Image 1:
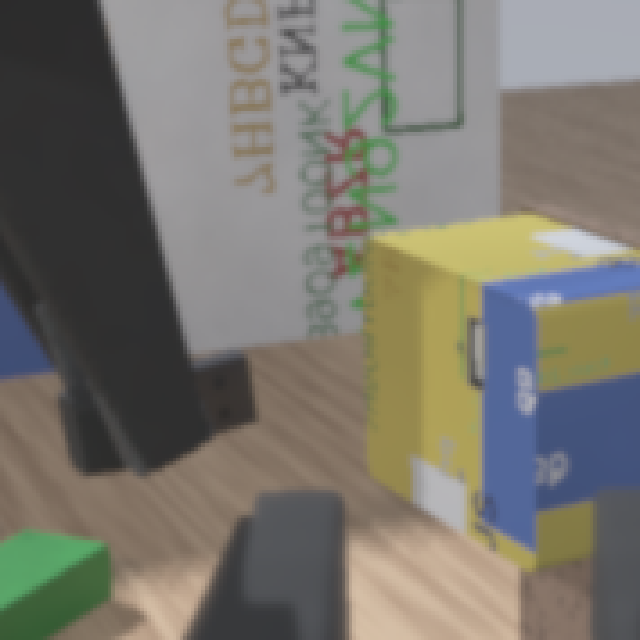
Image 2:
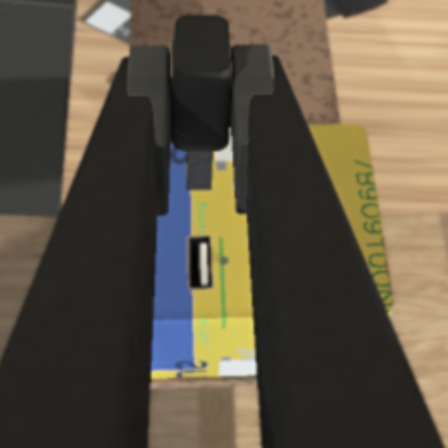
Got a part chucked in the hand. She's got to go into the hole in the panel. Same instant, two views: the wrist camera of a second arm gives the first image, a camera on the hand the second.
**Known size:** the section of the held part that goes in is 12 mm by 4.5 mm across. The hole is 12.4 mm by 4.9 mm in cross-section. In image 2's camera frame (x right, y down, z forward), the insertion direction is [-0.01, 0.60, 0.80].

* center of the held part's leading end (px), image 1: (248, 385)
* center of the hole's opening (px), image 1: (476, 353)
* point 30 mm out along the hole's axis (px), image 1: (323, 381)
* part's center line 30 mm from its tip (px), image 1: (74, 434)
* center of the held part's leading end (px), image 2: (198, 164)
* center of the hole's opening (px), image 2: (199, 262)
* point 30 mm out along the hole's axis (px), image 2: (198, 194)
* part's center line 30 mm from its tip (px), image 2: (202, 45)
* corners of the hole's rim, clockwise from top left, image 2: (188, 236), (210, 236), (211, 288), (189, 288)
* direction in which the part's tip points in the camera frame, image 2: [-0.04, 0.68, 0.73]
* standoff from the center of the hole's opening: 44 mm
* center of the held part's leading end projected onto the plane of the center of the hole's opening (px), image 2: (200, 268)
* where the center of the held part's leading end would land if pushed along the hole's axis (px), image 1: (475, 345)

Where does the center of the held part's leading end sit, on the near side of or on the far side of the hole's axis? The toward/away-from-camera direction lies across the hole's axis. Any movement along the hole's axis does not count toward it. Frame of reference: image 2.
near side

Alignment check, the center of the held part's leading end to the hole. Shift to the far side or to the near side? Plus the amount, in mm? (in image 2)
far side, 2 mm

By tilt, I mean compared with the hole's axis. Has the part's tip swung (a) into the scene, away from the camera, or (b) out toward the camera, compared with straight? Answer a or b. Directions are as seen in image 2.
b

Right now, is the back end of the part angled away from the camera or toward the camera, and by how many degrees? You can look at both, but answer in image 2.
Away from the camera, 6 degrees

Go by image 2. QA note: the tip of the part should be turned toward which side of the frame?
Right

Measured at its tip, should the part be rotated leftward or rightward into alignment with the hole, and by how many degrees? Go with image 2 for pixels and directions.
Rightward, 2°
